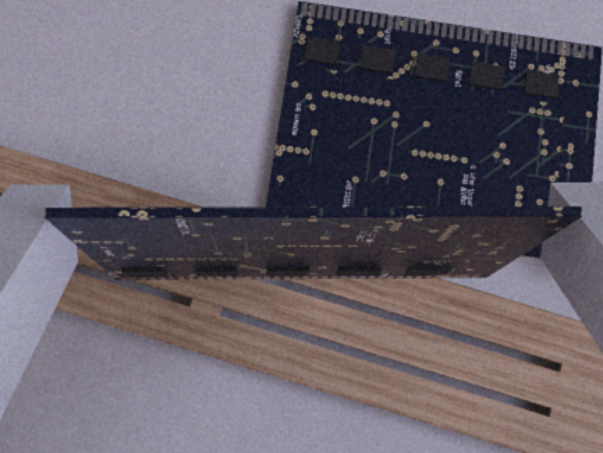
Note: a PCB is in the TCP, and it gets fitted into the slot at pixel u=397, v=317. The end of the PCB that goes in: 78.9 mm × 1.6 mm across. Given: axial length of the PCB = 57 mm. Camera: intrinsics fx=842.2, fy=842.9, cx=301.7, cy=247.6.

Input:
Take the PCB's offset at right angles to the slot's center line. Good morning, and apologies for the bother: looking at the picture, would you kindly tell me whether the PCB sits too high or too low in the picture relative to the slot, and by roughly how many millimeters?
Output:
Too high, by 6.8 mm
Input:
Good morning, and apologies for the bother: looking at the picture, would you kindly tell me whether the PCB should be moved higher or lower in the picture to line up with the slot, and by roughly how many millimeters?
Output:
Lower, by 6.8 mm
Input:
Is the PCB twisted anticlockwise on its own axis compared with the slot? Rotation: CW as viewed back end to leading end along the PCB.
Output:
Yes
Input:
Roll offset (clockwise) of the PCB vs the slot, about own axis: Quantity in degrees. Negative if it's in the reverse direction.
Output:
-17
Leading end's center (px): (302, 275)
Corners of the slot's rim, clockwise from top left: (240, 265), (557, 361), (555, 370), (238, 274)
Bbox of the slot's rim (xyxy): [238, 265, 557, 370]
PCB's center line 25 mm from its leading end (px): (307, 253)
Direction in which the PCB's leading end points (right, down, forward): [-0.04, 0.19, 0.98]
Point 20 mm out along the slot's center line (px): (411, 306)
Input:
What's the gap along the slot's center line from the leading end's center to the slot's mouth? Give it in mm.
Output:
Unclear from nearly end-on: about 12 to 32 mm. A look from the side would help.
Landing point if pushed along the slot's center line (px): (299, 288)
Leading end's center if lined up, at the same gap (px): (409, 307)
